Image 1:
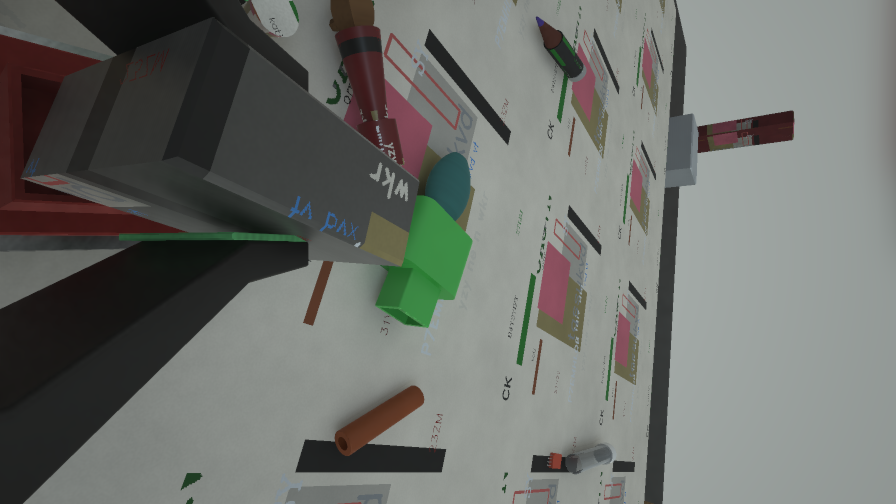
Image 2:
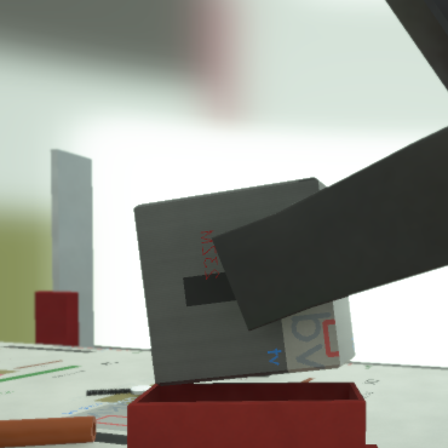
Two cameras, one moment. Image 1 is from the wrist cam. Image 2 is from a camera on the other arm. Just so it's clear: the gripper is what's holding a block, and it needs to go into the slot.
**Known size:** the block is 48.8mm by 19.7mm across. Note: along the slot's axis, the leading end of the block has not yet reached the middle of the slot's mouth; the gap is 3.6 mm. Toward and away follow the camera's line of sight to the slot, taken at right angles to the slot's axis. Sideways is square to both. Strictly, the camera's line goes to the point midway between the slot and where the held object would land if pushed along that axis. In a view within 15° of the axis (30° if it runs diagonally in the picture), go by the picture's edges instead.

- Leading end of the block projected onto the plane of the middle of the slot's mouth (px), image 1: (173, 185)
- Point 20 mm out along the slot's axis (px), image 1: (218, 139)
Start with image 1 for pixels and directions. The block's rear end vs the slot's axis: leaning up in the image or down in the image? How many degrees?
Down, 7°
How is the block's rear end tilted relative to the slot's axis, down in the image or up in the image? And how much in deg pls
Down, 7°
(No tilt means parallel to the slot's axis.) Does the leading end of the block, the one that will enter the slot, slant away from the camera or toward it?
toward
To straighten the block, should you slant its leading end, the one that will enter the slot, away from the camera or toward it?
away
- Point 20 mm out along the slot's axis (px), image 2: (254, 312)
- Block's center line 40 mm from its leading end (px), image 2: (241, 222)
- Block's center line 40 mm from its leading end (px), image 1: (306, 175)
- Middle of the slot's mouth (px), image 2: (254, 391)
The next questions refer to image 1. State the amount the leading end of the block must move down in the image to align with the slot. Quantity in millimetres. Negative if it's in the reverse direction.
-6.0
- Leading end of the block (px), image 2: (260, 372)
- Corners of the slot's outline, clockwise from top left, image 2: (136, 402), (159, 384), (349, 382), (358, 399)
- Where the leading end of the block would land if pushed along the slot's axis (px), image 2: (259, 385)
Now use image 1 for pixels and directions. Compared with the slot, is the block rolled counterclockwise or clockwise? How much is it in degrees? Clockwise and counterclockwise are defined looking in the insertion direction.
Clockwise, 18°
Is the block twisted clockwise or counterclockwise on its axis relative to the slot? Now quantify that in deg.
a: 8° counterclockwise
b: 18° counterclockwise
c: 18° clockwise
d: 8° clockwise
c
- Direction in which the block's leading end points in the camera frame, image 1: [-0.86, -0.04, 0.51]
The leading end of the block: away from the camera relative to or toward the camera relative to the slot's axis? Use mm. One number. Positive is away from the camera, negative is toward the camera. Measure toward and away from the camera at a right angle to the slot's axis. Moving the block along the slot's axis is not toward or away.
-4.1
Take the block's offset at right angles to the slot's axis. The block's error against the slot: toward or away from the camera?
Toward
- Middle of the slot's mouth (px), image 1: (177, 154)
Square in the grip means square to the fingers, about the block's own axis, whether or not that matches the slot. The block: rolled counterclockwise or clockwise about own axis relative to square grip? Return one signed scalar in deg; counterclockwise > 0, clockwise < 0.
-16
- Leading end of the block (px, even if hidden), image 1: (180, 183)
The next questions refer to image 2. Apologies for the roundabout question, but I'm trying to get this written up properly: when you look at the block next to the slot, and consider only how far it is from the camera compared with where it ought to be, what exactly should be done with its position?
Move it closer to the camera
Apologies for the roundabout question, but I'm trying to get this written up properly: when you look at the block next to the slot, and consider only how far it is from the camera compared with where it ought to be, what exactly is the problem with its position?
It's too far from the camera
